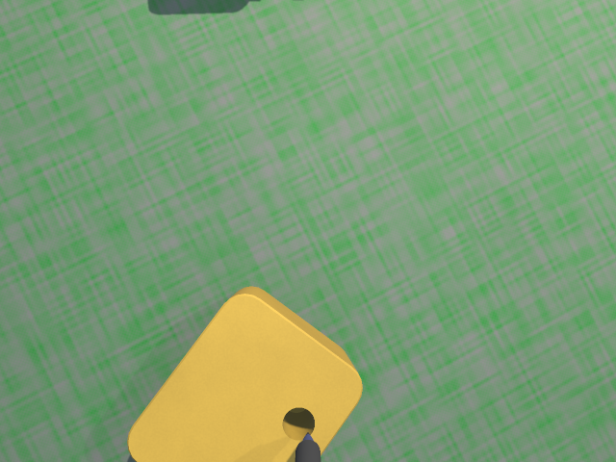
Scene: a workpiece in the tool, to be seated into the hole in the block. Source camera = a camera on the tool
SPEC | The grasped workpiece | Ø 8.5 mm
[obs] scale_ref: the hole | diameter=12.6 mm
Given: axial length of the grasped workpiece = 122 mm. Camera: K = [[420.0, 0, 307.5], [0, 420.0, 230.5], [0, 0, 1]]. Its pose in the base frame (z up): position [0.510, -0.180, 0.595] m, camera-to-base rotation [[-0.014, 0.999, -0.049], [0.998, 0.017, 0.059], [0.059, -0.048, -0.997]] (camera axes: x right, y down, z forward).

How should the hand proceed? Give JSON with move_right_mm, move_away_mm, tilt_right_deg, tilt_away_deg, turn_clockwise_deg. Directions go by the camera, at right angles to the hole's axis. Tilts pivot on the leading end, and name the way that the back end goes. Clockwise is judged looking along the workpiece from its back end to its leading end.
{"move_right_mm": -3.1, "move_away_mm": -1.4, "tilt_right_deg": 4, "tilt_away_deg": -2, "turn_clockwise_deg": 0}
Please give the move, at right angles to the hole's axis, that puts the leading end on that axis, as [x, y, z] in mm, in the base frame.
[-1.0, -3.2, 0.0]
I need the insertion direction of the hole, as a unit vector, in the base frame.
[0.00, 0.00, -1.00]
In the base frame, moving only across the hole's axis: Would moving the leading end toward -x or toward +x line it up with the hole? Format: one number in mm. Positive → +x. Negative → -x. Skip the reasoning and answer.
-1.0
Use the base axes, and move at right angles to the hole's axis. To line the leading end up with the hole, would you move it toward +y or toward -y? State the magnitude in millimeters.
-y, 3.2 mm
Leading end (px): x=307, y=433
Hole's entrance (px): x=298, y=423
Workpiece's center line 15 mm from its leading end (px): x=307, y=454
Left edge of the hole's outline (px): x=282, y=426
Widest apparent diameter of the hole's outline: 33 px
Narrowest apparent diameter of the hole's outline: 32 px
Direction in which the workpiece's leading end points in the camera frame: [0.00, 0.00, 1.00]
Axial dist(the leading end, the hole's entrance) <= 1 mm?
No
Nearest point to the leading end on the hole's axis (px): x=299, y=430
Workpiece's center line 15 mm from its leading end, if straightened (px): x=310, y=452
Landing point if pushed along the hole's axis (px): x=307, y=426
